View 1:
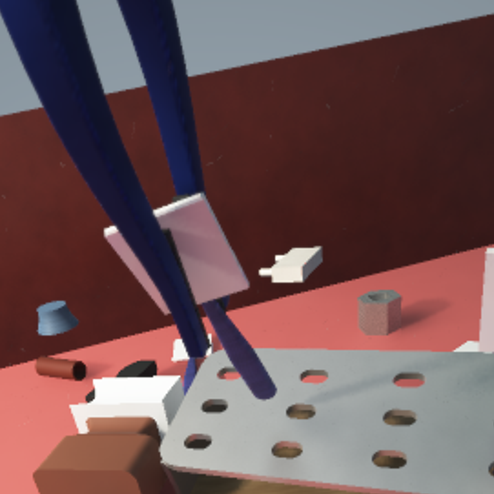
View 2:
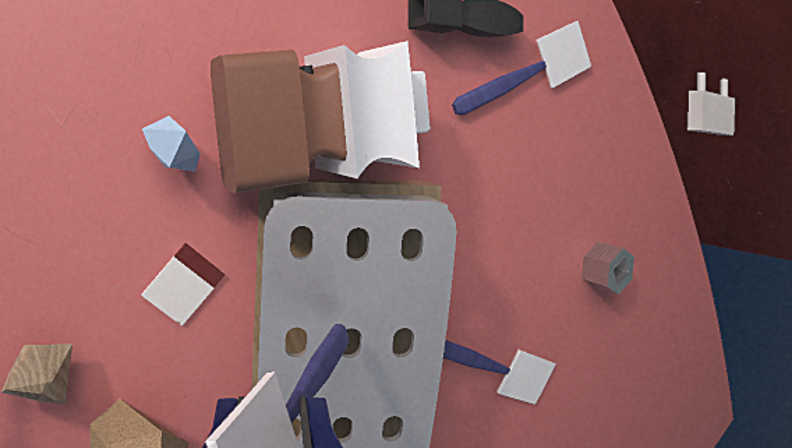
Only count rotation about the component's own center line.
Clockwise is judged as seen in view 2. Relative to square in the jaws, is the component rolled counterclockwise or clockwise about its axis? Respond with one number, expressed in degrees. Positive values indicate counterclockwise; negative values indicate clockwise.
16.3
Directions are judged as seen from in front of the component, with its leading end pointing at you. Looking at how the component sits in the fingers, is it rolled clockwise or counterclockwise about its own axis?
clockwise
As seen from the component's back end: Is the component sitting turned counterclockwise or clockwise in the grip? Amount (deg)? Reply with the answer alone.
counterclockwise, 16.3°
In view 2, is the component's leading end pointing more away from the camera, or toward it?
away
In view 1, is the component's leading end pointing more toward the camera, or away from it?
away
